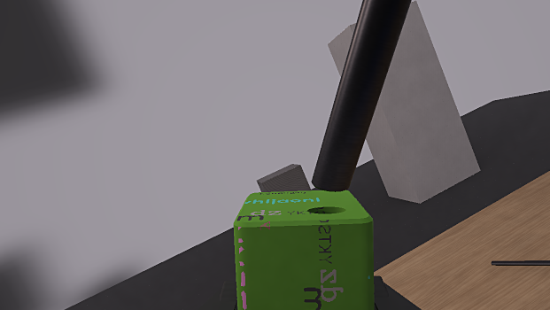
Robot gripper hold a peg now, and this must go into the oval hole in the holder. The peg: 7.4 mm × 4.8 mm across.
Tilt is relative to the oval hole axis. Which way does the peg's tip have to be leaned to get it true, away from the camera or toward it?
Toward
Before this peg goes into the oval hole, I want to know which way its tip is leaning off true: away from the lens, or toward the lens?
Away from the lens
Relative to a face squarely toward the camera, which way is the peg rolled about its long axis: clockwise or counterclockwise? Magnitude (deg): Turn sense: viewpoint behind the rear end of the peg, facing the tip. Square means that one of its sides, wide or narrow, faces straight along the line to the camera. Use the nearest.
counterclockwise, 35 degrees
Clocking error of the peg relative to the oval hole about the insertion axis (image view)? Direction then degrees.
CCW 23 deg
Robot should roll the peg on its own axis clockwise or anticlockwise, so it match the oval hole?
clockwise
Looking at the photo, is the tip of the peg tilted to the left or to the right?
To the left.
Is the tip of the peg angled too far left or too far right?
Too far left
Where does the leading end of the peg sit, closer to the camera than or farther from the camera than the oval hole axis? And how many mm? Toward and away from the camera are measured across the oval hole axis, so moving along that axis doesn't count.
closer, 12.6 mm
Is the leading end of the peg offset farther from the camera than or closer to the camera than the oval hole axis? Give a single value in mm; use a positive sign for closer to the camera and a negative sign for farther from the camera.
+12.6
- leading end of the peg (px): (329, 186)
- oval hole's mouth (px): (326, 210)
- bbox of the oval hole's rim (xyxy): [307, 206, 345, 213]
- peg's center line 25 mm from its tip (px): (374, 42)
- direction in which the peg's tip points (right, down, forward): [-0.22, 0.90, 0.37]
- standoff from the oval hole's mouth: 7.8 mm
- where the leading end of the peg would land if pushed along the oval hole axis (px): (331, 228)
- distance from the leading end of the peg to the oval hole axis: 12.7 mm
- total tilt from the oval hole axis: 23 degrees
